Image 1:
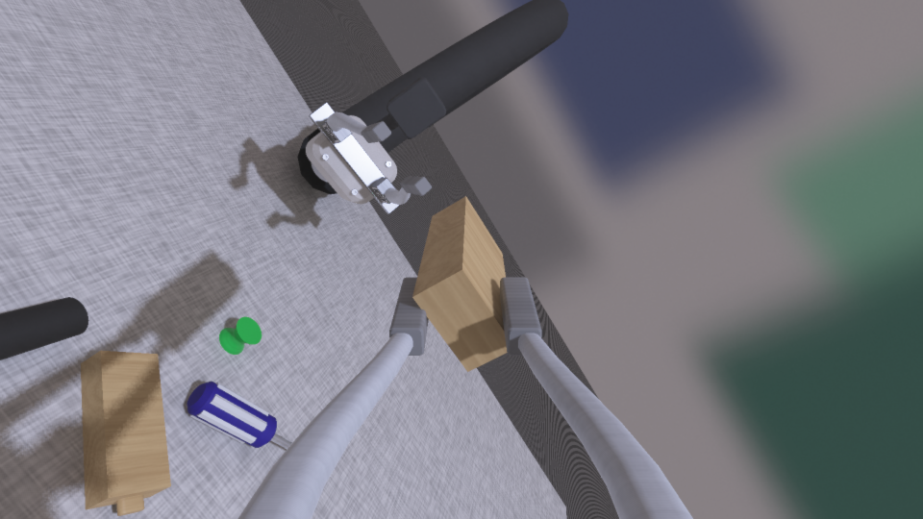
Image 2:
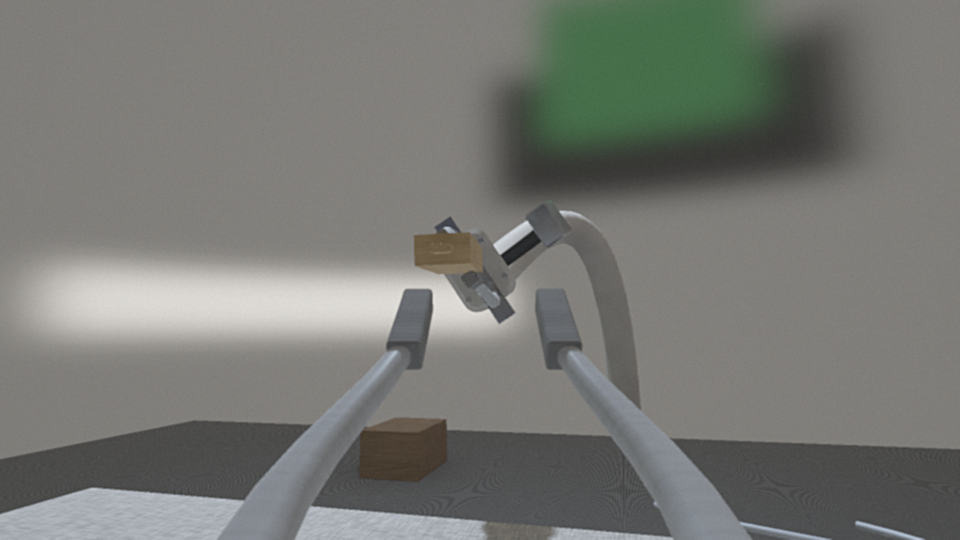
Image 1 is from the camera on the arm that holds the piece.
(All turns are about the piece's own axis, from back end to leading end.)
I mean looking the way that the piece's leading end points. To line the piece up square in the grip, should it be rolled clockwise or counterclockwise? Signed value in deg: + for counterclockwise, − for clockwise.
-31.6

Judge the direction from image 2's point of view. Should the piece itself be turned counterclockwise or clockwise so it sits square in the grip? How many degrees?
Counterclockwise, 31.6°

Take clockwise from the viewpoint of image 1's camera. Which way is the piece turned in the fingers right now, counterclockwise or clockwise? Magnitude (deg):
Counterclockwise, 31.6°

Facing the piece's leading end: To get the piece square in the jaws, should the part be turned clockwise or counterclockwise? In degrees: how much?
Counterclockwise, 31.6°

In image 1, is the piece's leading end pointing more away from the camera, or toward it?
Away
